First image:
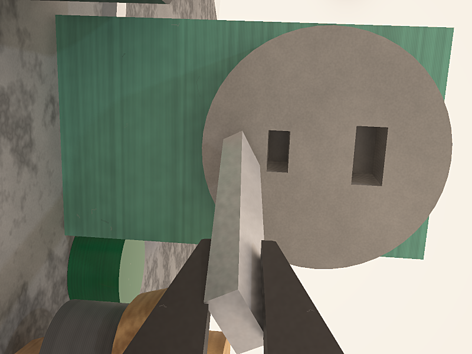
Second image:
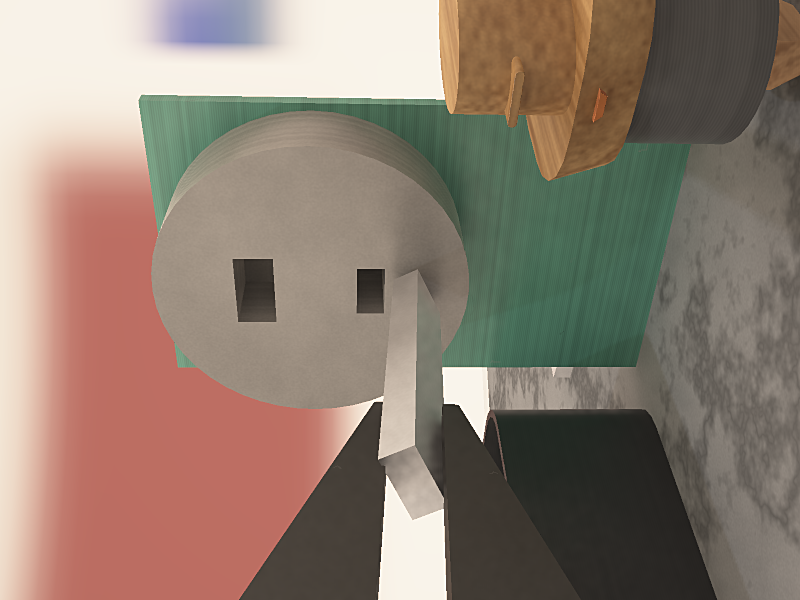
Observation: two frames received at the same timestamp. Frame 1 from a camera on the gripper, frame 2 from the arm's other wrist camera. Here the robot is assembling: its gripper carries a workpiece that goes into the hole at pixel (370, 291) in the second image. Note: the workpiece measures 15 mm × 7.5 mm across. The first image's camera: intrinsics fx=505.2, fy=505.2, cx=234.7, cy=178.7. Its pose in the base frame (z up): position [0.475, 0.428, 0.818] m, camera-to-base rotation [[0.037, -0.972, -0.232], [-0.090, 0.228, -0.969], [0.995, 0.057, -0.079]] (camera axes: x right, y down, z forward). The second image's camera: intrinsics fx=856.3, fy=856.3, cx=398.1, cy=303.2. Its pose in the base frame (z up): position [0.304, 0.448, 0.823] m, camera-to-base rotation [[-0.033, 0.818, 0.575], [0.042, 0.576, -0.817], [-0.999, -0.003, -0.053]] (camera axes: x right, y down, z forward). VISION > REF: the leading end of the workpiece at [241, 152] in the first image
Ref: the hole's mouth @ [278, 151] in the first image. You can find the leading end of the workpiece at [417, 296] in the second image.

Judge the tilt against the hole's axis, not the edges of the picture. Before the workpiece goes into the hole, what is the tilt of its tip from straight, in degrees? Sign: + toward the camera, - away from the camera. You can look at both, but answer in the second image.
-12.2°
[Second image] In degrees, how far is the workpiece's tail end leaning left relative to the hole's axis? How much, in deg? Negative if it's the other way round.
3.3
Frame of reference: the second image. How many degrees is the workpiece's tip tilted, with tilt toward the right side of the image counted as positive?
3.3°
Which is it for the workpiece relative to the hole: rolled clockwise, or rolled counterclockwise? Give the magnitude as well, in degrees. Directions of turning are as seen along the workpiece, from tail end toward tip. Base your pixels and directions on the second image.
27.4 degrees counterclockwise
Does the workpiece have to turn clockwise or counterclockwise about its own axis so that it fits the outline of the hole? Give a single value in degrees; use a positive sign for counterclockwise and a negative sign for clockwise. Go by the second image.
-27.4
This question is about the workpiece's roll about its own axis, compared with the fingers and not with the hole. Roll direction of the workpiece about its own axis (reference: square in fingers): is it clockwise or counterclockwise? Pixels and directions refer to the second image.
counterclockwise
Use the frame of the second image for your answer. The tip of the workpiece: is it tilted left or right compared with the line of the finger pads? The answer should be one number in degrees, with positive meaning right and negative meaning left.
0.0
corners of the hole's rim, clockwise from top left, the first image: [268, 130], [290, 131], [287, 172], [266, 171]
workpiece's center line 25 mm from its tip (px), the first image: [241, 182]
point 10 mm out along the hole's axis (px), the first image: [277, 156]
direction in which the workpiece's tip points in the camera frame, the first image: [0.02, -0.43, 0.90]
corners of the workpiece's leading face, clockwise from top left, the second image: [393, 279], [417, 269], [440, 313], [416, 323]
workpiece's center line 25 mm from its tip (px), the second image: [416, 334]
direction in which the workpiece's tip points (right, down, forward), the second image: [0.03, -0.39, 0.92]
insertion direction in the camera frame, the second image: [-0.04, -0.58, 0.82]
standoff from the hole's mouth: 3.2 mm
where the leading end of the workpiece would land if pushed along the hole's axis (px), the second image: [416, 290]
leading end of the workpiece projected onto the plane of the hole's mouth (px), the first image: [242, 151]
